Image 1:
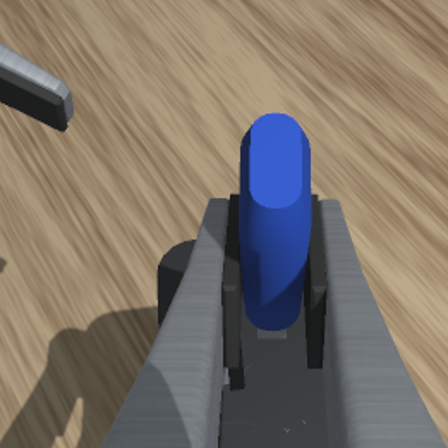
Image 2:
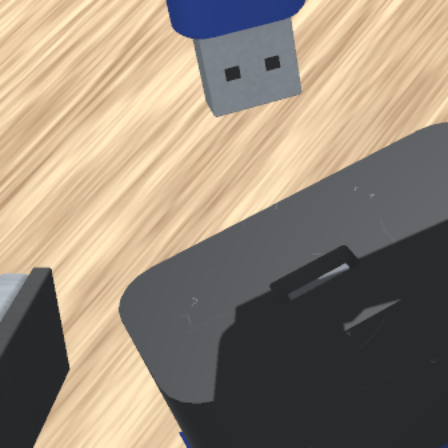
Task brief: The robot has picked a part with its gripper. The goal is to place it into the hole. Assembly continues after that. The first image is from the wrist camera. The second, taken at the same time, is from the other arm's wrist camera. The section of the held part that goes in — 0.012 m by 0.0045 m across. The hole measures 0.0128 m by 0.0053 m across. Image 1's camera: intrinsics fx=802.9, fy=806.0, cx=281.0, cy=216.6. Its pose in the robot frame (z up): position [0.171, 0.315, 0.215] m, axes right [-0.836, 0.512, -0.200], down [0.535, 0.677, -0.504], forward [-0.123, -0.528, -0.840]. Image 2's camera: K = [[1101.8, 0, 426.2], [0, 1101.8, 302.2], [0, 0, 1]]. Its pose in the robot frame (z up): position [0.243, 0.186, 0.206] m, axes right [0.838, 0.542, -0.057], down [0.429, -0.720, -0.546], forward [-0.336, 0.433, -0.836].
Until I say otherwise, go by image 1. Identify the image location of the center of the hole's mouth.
(228, 358)

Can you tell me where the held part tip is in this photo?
(272, 302)

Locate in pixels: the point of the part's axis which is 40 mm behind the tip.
(275, 191)

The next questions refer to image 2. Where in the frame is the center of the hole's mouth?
(314, 273)

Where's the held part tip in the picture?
(254, 98)

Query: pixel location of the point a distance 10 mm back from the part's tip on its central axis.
(242, 30)

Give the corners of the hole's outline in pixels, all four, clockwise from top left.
(267, 284), (344, 243), (361, 262), (283, 305)

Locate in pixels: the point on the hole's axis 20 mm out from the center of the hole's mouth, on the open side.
(277, 165)

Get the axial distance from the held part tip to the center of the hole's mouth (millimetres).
26 mm

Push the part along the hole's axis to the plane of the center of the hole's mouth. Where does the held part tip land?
(303, 239)

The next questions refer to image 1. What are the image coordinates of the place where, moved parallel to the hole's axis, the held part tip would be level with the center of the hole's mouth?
(270, 364)

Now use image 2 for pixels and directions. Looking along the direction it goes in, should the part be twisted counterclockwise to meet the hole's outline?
Yes.

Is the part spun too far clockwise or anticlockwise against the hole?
clockwise

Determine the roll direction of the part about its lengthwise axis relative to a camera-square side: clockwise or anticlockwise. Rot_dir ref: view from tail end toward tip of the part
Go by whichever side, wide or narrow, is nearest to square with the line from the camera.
anticlockwise

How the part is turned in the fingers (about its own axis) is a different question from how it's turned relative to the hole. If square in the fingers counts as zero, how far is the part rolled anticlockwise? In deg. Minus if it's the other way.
0

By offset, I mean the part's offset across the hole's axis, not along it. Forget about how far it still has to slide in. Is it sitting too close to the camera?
No

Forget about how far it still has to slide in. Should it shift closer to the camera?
Yes

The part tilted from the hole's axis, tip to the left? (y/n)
yes

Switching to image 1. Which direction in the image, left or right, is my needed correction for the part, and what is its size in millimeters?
Left, 8 mm

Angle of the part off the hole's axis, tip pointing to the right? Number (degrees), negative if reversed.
1
